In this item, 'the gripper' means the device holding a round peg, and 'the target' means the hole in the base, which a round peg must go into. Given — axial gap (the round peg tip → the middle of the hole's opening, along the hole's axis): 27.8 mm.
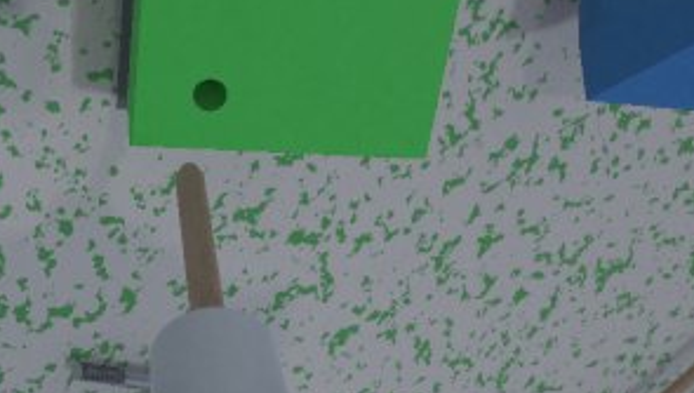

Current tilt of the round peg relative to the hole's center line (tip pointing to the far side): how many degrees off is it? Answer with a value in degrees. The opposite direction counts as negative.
-4
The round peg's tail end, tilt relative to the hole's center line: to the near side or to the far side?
far side
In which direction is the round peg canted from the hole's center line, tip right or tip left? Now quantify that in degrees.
right, 1°
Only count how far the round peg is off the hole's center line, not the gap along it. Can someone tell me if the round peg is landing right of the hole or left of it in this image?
It's landing left of it.
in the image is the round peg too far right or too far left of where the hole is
too far left
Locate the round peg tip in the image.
(188, 171)
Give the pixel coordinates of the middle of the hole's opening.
(209, 95)
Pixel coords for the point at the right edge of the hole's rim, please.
(227, 91)
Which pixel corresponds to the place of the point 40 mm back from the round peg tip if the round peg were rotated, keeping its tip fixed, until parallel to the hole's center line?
(212, 331)
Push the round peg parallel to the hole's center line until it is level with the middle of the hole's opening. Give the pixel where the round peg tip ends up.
(177, 95)
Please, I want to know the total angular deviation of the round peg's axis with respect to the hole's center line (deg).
4°
